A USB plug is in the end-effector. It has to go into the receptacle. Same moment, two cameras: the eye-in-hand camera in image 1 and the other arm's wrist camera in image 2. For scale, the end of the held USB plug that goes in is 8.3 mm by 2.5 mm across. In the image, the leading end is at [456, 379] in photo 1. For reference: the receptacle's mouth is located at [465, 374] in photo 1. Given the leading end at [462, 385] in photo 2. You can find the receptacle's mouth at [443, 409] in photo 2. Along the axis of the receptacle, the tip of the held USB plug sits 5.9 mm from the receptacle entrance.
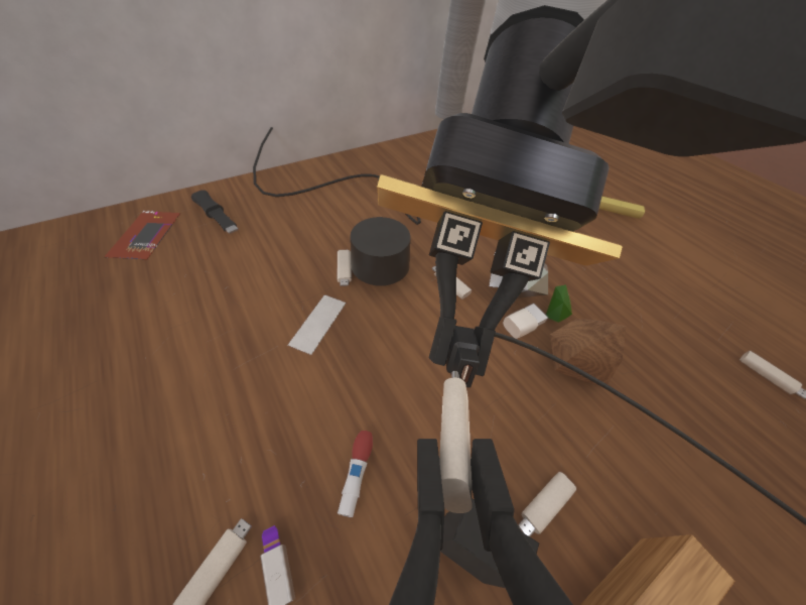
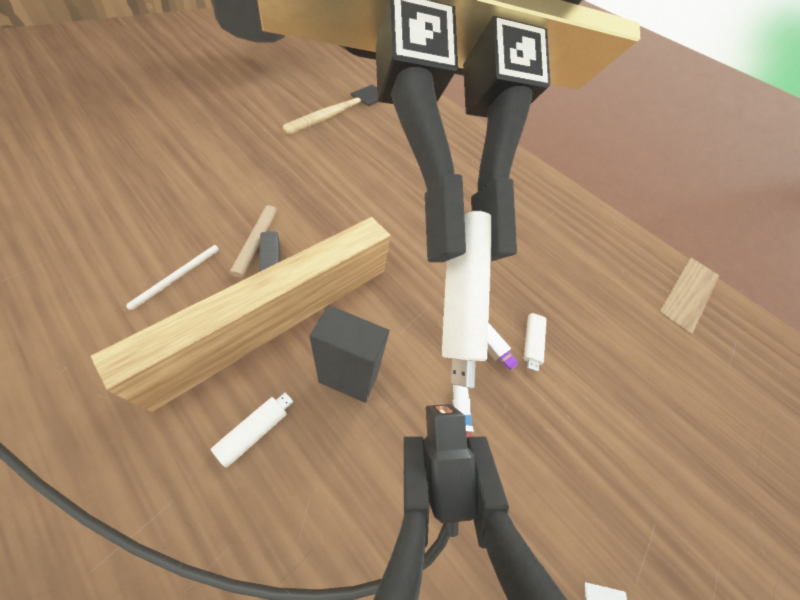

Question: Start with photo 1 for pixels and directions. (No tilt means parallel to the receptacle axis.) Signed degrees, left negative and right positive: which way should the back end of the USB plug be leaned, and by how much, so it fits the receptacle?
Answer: +6°

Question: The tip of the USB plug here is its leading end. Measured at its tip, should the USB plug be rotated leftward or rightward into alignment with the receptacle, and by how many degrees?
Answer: Leftward, 6°

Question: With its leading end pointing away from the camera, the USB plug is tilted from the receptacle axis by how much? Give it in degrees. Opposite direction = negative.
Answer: 3

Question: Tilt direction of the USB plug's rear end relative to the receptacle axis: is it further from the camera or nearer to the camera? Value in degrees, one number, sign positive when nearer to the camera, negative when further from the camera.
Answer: 3

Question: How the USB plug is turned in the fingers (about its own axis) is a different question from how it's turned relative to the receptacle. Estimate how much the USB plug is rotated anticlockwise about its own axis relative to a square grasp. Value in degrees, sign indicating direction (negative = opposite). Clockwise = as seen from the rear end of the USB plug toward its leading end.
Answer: 12

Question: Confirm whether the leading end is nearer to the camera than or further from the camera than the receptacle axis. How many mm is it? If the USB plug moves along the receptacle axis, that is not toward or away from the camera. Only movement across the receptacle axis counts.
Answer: nearer, 3 mm

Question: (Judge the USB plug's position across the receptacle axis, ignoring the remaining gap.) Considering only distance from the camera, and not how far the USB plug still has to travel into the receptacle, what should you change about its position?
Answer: Move it farther from the camera

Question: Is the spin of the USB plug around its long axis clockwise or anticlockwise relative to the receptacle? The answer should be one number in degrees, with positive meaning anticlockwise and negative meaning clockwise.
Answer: 22

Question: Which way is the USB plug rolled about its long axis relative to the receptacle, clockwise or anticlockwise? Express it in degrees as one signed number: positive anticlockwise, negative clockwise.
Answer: 22

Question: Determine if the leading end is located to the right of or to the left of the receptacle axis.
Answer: left

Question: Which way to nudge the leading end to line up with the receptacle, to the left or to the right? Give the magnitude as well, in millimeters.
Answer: right, 4 mm
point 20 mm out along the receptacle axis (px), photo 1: [474, 412]
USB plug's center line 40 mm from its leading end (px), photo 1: [455, 476]
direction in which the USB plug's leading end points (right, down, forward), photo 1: [0.15, -0.43, 0.89]
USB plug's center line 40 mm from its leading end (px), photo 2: [468, 238]
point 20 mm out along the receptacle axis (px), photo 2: [438, 332]
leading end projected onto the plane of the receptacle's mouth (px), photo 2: [463, 409]
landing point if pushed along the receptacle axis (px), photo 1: [454, 369]

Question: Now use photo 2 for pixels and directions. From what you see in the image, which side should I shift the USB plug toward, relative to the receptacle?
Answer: The left

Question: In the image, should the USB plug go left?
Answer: Yes
